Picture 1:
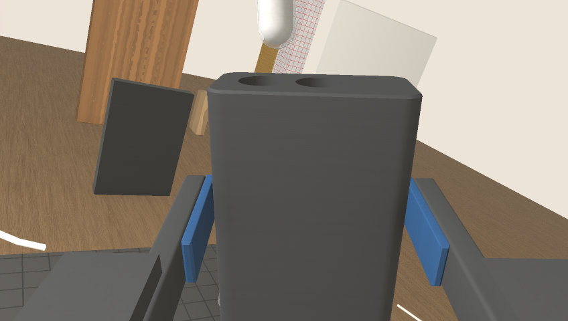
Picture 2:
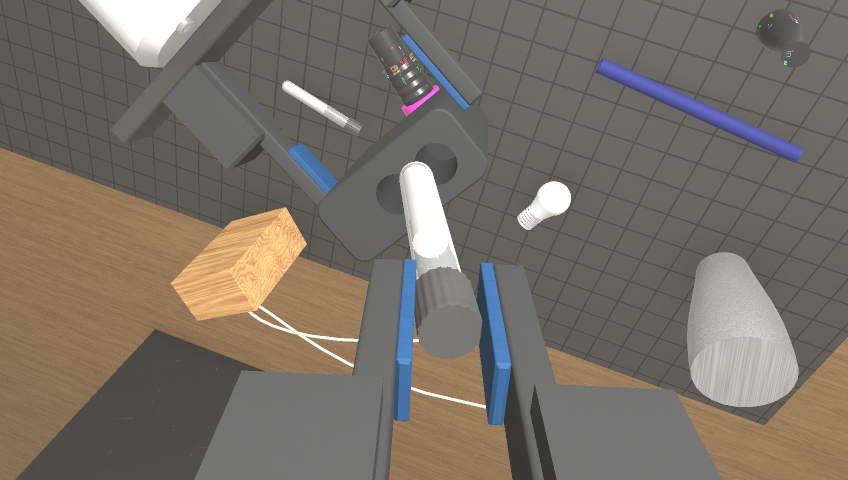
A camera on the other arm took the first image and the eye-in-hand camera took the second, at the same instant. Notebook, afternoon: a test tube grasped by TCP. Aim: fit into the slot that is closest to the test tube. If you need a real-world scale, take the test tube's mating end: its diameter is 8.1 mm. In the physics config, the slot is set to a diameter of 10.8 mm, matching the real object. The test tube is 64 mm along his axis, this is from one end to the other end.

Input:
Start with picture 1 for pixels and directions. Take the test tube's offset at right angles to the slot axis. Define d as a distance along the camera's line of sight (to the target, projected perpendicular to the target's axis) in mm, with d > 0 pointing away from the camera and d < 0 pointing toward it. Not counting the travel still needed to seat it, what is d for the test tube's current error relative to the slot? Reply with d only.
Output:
-2.8

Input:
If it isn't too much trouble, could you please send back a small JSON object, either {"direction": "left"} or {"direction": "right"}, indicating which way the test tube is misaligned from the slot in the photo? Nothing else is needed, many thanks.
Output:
{"direction": "right"}

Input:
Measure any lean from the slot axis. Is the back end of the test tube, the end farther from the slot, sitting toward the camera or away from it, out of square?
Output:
Away from it

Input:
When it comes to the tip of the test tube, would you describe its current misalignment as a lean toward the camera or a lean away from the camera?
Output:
Toward
